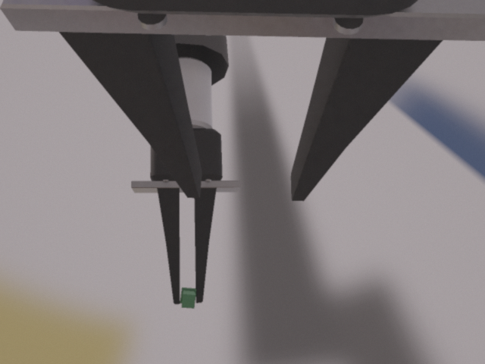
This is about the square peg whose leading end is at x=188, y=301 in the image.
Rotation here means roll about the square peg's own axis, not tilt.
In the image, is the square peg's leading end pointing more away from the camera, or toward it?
Toward
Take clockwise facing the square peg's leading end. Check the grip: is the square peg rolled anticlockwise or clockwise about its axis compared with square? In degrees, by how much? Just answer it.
Clockwise, 7 degrees
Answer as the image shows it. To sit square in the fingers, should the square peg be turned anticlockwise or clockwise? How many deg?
Anticlockwise, 7 degrees
